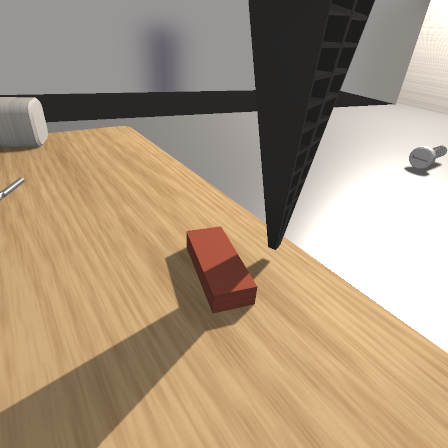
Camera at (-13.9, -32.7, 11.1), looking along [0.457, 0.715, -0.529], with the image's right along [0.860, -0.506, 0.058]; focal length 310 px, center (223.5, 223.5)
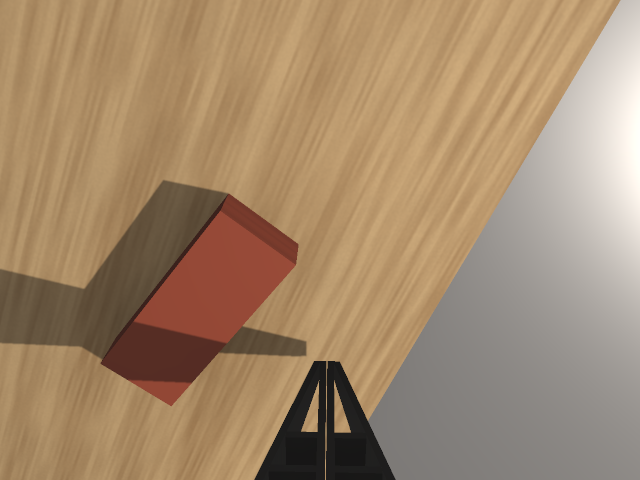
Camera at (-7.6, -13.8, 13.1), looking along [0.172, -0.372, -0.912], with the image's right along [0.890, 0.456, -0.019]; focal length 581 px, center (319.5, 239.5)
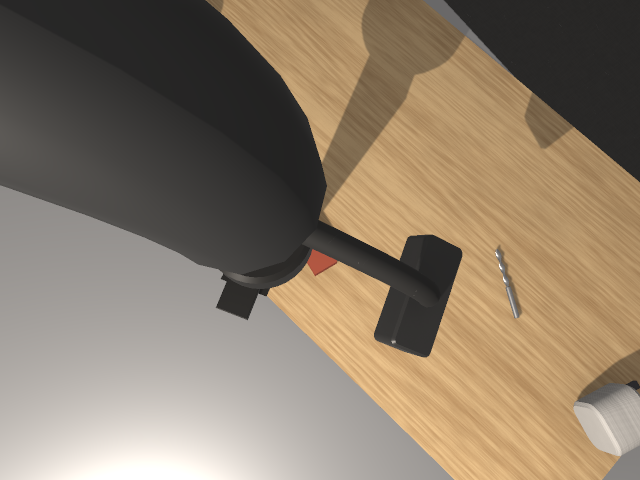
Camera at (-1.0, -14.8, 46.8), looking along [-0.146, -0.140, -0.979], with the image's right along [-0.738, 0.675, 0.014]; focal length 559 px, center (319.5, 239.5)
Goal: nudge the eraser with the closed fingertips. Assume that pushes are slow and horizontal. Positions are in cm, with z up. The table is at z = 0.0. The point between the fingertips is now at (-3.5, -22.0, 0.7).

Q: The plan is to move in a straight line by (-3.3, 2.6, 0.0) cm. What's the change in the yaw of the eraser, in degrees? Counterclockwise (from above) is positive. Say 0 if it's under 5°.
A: 26
